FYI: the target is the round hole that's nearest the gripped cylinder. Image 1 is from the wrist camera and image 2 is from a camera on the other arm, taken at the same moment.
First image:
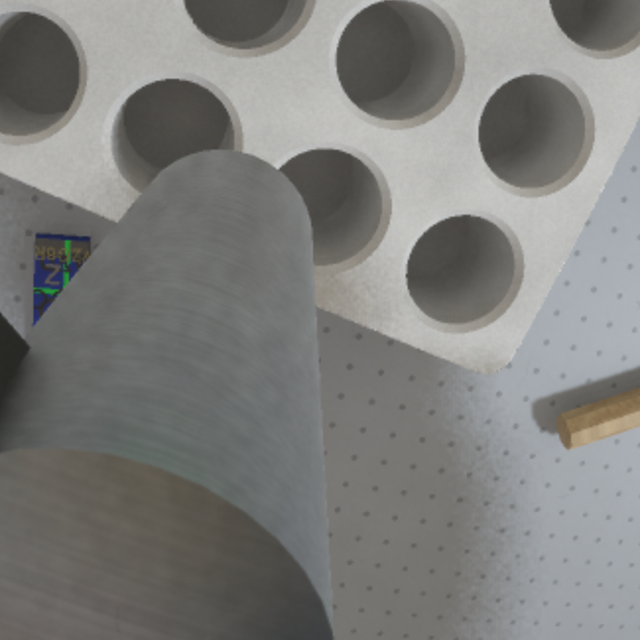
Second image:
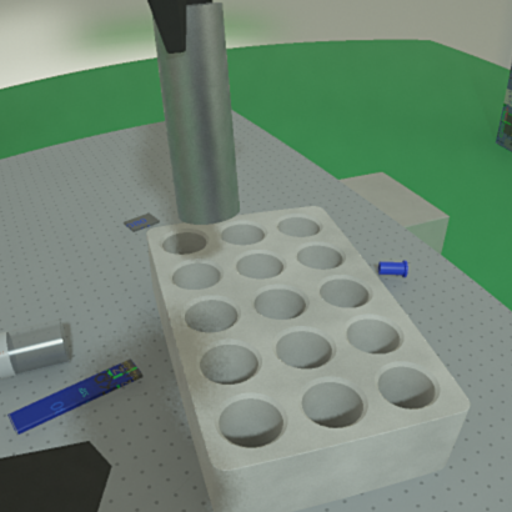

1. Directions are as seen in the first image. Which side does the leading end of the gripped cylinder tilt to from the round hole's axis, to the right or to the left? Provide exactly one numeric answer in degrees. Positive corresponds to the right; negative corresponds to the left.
7
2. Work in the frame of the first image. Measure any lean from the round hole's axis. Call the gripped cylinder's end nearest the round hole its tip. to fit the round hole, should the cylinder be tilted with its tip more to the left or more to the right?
left
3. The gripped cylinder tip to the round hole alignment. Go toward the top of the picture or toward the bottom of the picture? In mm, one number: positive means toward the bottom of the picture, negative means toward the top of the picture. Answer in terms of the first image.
-5.5
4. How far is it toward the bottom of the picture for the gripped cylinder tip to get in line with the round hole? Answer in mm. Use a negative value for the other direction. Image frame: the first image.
-5.5
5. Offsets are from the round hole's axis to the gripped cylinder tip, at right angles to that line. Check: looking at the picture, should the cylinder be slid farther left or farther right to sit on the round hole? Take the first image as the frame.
Farther left
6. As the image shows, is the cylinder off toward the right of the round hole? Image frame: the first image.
Yes
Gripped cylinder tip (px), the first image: (221, 239)
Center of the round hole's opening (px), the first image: (172, 142)
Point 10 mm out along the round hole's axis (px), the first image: (171, 148)
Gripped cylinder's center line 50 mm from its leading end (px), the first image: (182, 358)
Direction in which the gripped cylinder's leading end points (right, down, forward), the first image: [-0.03, -0.29, 0.96]
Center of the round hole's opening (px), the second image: (211, 313)
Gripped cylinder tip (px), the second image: (209, 211)
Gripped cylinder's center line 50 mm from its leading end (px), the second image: (197, 110)
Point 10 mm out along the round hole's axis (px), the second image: (210, 298)
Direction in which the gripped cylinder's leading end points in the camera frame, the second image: [0.06, 0.78, 0.62]
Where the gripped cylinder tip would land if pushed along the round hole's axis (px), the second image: (214, 325)
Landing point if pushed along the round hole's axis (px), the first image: (211, 163)
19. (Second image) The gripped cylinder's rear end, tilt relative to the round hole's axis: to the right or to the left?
Left
